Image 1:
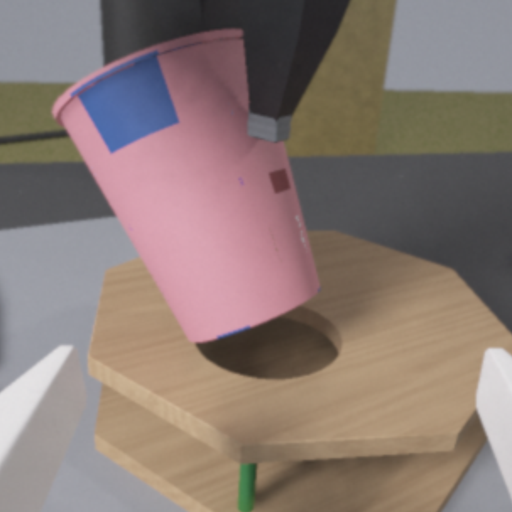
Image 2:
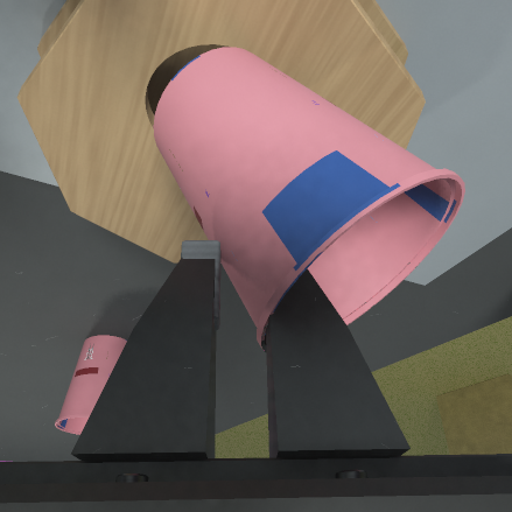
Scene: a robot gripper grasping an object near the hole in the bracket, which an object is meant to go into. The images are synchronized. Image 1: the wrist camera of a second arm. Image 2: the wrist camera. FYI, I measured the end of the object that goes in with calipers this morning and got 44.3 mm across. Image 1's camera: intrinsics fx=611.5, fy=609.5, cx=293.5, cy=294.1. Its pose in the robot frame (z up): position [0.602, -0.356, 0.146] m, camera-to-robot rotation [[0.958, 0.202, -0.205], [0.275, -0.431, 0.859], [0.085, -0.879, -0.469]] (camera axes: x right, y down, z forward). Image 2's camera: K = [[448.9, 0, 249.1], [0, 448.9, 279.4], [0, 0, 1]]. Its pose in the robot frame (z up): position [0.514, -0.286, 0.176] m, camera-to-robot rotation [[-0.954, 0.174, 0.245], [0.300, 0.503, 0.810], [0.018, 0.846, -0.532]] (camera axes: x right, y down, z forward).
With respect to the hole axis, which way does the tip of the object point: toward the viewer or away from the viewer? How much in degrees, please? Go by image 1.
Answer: Toward, 20°
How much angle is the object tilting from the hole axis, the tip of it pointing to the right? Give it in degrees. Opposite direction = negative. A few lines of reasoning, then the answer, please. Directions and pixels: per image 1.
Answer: Tip at x=254, y=313
50 mm back along its center line: x=193, y=162
If it were straight, that would be at x=264, y=157
The difference has a component of 74.7 px to the left
At about 3.46 px/mm, that's 74.7 / 3.46 = 21.6 mm
Its tail end leans asin(21.6 / 50) = 26° that way, so its tip points to the right
Answer: 26
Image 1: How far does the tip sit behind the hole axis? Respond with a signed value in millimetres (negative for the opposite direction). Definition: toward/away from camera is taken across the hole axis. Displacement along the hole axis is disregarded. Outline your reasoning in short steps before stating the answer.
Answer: Image 1: tip at x=254, y=313, hole at x=268, y=335
Image 2: tip at x=214, y=114, hole at x=214, y=111
Let g be the gap along the axis, d the offset away from image 1's camera, and s the offset to the right in image 1
s ≈ -4.9 mm
In image 1 it looks 6.8 mm out along the axis: 0.85 g + 0.53 d + 0.01 s = 6.8
In image 2 it looks -0.2 mm across the axis (right is positive): 0.64 d - 0.77 s = -0.2
Solving: g = 11.9 mm, d = -6.2 mm
Answer: -6.2
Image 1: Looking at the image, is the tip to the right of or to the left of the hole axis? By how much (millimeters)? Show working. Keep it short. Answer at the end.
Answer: Tip at x=254, y=313, hole at x=268, y=335
Gap along the axis ≈ 12.0 mm
Pushed straight in, it lands at x=252, y=344
Its miss has a component of 14.9 px to the left
Scale that way ≈ 3.04 px/mm
Offset = 14.9 / 3.04 = 4.9 mm
Answer: Left, 4.9 mm
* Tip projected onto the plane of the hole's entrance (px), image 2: x=215, y=91
